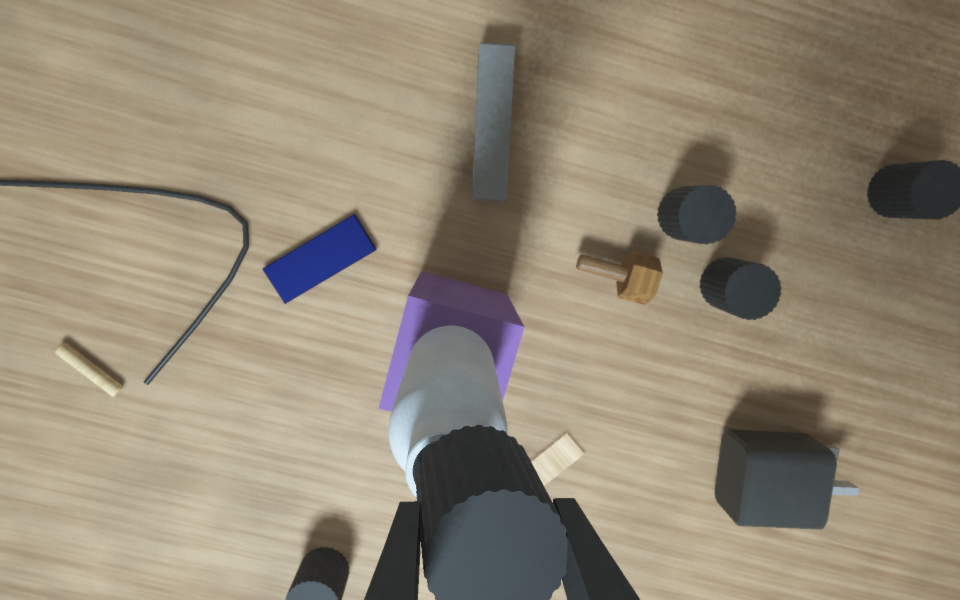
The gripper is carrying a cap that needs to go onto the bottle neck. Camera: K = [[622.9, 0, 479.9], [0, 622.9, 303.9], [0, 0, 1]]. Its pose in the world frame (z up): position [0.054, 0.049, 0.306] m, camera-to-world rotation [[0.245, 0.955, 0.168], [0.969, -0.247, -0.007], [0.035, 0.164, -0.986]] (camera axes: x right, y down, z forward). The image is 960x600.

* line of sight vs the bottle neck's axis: 24.5°
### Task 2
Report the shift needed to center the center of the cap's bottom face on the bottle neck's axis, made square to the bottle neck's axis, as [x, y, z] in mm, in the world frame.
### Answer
[-1.7, -6.1, 0.0]
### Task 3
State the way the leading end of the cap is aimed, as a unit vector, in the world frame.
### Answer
[-0.05, -0.10, -0.99]
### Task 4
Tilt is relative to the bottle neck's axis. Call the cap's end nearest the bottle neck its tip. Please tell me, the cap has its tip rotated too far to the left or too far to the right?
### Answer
Too far to the left.
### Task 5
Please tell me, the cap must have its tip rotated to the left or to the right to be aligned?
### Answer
To the right.
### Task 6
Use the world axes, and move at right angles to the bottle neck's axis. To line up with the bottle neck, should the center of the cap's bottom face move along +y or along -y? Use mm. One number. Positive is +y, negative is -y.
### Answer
-6.1
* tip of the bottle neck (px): (446, 471)
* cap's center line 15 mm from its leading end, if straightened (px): (476, 514)
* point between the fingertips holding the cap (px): (486, 519)
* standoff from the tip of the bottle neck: 4.7 mm
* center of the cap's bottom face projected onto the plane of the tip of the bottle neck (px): (474, 471)
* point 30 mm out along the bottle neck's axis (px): (443, 542)
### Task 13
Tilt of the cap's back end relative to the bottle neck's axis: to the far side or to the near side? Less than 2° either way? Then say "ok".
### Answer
ok
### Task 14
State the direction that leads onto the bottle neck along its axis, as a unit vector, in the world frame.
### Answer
[0.00, 0.00, -1.00]
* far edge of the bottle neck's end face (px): (446, 509)
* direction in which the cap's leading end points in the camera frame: [-0.14, -0.18, 0.97]
